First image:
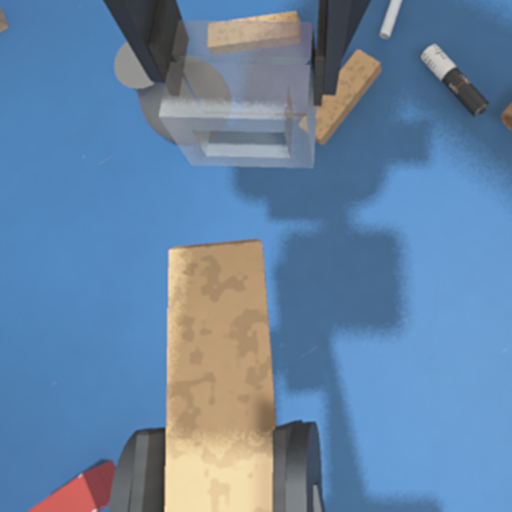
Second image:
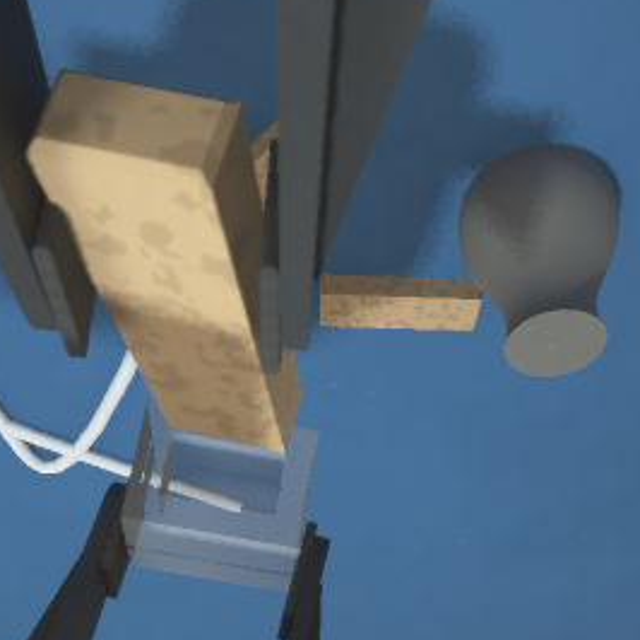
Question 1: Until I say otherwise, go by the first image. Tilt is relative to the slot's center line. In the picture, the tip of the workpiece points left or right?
left
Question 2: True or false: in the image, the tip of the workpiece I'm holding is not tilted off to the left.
False
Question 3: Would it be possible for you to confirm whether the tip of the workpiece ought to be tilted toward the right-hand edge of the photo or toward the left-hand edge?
It ought to be tilted toward the right-hand edge.
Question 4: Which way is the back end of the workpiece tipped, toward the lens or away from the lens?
Toward the lens
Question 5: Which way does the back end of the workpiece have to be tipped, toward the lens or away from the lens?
Away from the lens
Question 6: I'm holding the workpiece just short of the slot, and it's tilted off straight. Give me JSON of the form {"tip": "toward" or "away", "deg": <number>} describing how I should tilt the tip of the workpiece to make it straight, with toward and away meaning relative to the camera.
{"tip": "toward", "deg": 6}
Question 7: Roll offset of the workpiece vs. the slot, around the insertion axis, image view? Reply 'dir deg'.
cw 7
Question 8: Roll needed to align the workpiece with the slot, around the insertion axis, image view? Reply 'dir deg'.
ccw 7
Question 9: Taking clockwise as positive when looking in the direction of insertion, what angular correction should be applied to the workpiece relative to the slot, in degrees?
-7°
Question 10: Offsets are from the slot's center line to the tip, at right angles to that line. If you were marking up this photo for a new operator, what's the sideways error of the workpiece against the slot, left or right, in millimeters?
Left, 2.0 mm
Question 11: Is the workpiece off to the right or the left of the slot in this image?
The left
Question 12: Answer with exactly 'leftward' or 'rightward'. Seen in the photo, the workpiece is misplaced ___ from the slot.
leftward
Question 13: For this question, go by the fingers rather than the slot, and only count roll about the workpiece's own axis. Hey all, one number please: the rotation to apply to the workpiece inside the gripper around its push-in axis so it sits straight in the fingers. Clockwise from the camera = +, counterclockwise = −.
-12°
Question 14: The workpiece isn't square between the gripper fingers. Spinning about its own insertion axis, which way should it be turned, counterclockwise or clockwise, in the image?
counterclockwise
